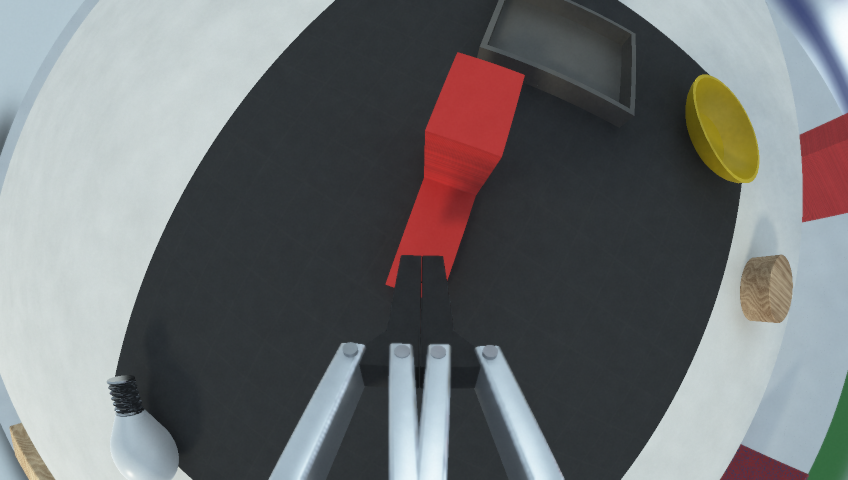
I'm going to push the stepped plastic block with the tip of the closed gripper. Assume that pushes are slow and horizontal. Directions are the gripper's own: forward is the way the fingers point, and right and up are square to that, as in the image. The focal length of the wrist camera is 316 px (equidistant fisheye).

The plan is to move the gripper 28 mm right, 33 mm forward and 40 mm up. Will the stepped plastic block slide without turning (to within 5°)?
No.

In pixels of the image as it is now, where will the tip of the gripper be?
[486, 154]

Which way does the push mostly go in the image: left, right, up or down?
up

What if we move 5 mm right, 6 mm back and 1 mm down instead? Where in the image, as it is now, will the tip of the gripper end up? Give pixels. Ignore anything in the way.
[434, 278]
